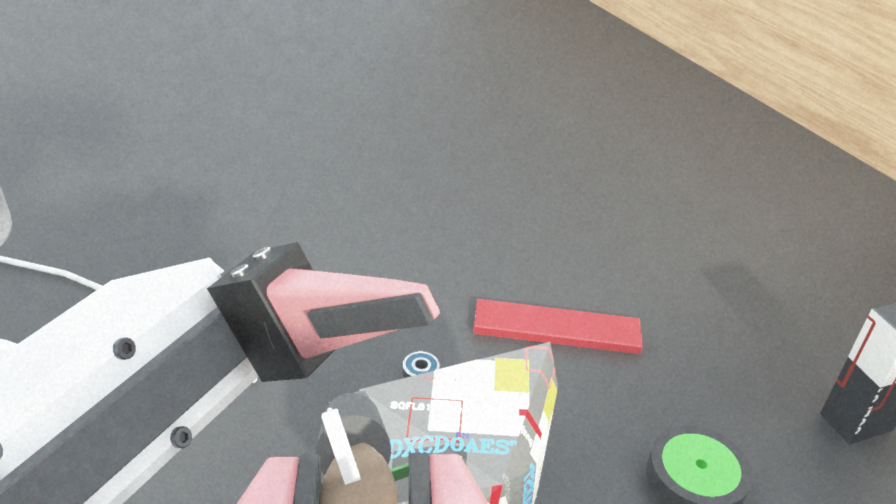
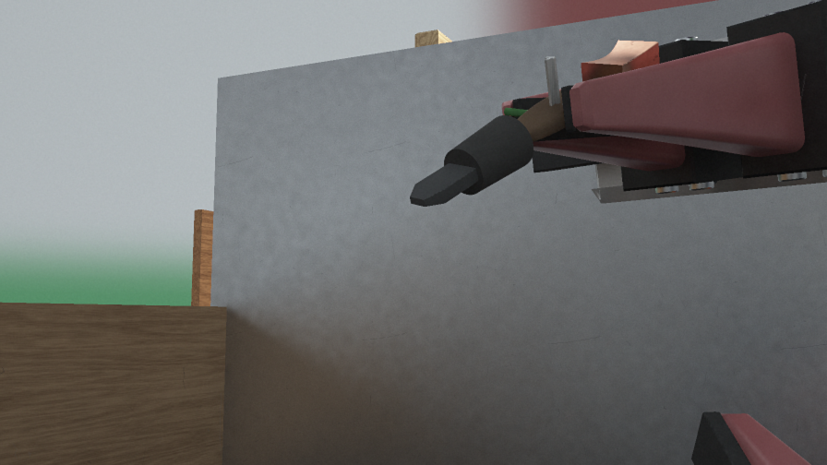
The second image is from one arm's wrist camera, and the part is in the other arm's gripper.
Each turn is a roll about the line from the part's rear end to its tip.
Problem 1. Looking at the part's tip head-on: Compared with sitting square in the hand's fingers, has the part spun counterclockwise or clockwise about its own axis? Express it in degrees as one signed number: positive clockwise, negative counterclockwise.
17
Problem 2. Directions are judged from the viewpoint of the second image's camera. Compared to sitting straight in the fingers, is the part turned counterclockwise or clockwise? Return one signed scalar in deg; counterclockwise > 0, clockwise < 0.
-17
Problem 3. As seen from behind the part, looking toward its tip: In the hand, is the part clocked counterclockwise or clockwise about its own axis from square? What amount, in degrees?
Counterclockwise, 17°
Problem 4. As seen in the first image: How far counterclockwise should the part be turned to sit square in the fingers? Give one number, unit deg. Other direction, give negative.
-17
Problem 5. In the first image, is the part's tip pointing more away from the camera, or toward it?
Away
